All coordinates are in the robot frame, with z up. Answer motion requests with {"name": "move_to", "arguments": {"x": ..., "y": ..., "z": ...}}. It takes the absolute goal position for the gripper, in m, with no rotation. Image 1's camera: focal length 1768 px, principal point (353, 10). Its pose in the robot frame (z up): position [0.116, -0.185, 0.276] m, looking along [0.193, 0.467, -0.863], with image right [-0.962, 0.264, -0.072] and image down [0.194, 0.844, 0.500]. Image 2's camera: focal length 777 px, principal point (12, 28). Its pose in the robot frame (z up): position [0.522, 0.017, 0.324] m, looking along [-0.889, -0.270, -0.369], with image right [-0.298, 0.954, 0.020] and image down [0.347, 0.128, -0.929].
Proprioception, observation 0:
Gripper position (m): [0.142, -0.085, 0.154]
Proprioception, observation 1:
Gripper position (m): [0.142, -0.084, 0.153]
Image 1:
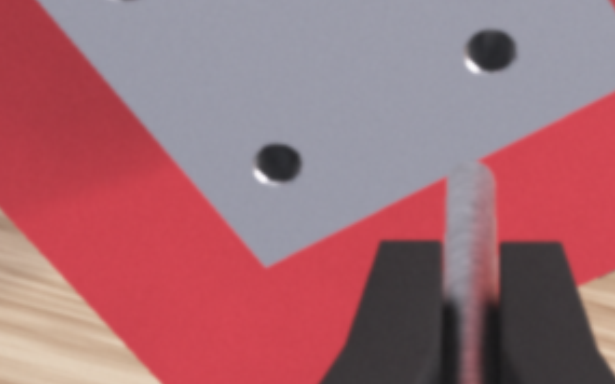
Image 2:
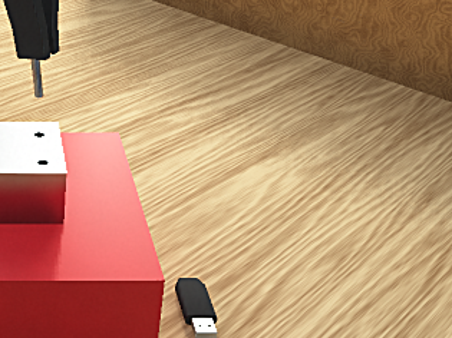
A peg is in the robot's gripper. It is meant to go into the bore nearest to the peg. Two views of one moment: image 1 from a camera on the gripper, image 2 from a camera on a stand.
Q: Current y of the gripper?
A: -0.084
